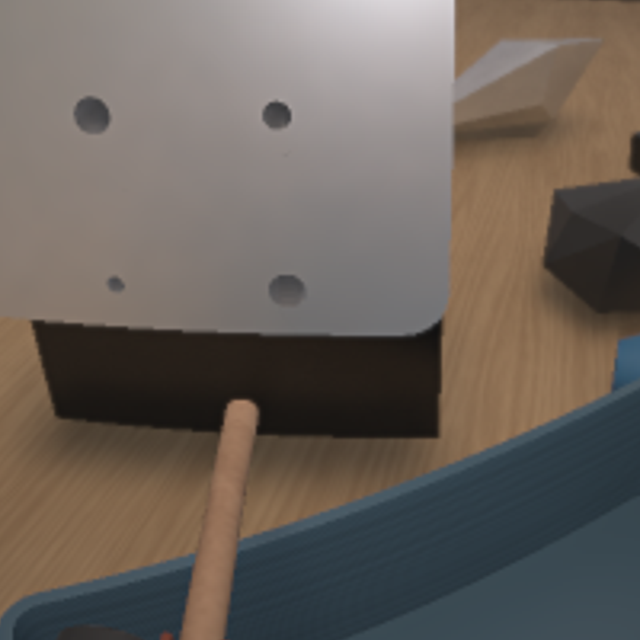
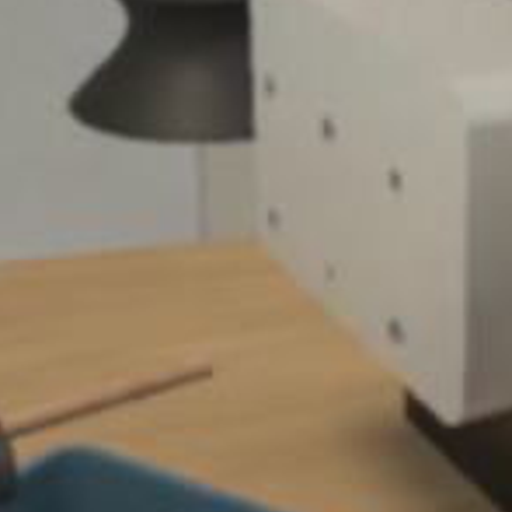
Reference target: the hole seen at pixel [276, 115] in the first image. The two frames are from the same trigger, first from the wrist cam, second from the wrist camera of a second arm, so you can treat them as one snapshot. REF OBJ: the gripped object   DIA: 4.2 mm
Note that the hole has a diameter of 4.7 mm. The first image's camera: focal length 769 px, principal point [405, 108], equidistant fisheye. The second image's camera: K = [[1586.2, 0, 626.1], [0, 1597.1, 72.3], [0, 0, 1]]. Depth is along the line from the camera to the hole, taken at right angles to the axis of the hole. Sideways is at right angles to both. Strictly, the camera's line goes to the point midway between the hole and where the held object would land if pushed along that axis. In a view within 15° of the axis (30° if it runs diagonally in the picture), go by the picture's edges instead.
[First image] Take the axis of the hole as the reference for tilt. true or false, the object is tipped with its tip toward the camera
true

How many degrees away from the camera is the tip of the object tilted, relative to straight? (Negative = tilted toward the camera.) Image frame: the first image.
-2°

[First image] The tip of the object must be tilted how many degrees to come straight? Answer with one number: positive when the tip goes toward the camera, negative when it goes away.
-2°

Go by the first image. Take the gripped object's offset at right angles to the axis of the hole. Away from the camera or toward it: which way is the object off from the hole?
away

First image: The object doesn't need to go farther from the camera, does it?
No, it doesn't.

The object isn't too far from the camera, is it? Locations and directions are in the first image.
Yes, it is.

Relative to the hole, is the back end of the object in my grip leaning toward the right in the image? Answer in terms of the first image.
Yes

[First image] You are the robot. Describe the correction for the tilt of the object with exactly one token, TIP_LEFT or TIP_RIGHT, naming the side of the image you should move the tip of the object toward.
TIP_RIGHT

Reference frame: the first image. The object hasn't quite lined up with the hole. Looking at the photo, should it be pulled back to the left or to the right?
It should be pulled back to the left.

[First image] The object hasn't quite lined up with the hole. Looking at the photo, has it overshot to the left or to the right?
It has overshot to the right.

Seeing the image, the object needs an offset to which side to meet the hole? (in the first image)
The left
